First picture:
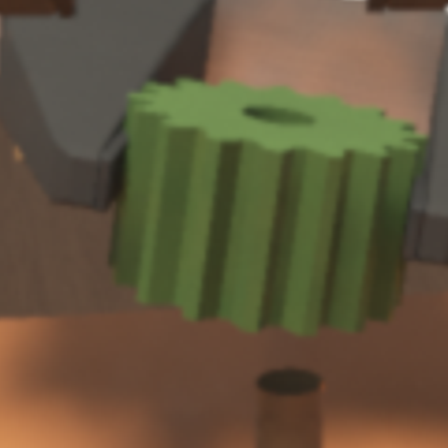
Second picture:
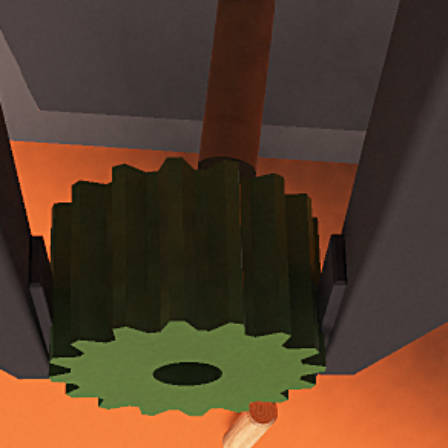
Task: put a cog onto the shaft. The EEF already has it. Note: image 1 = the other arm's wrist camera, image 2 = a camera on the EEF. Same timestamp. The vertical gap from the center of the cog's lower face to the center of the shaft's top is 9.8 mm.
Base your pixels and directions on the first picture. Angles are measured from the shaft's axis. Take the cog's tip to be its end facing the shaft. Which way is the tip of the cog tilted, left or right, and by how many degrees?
Left, 8 degrees
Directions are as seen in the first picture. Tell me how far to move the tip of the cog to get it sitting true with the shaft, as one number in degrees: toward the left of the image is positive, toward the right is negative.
-8°
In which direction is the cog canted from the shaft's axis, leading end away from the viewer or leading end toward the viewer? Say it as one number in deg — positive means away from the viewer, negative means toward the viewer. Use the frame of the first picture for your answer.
-3
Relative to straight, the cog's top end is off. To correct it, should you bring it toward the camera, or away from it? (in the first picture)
toward
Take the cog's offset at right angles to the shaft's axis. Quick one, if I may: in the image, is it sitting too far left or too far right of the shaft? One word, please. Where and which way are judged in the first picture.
left
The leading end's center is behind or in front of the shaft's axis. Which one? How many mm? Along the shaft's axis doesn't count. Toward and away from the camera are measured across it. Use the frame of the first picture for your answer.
behind, 4.4 mm
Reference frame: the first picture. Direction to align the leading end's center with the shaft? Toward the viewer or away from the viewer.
toward
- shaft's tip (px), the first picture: (289,381)
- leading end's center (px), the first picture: (254,284)
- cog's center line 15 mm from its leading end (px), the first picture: (273,154)
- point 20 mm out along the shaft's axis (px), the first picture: (289,209)
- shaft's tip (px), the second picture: (226,170)
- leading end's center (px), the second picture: (184,225)
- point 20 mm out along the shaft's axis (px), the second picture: (209,318)
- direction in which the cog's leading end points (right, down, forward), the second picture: [-0.04, -0.96, 0.27]
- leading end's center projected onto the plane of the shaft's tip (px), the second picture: (193,152)
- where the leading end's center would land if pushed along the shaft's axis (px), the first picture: (255,366)
